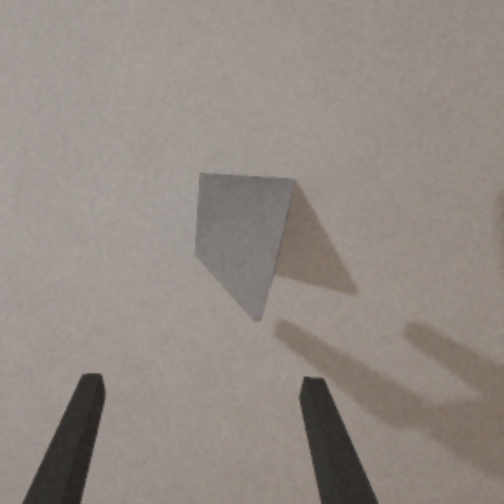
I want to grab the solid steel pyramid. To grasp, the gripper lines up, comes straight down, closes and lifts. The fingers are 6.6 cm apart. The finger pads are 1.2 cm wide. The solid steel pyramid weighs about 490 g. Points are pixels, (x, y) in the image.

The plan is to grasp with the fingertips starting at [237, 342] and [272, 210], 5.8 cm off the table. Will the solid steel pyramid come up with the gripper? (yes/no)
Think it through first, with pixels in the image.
Way in: clear.
The fingers overlap it by 2.1 cm from their tips.
Width at the pads: 1.4 cm
Once gripped, the pads press on it about 15° from head-on.
Weight: about 490 g
Center of mass: [245, 238], 0.0 cm horizontally from the middle of where it's gripped
The pads can hold that.
Answer: yes
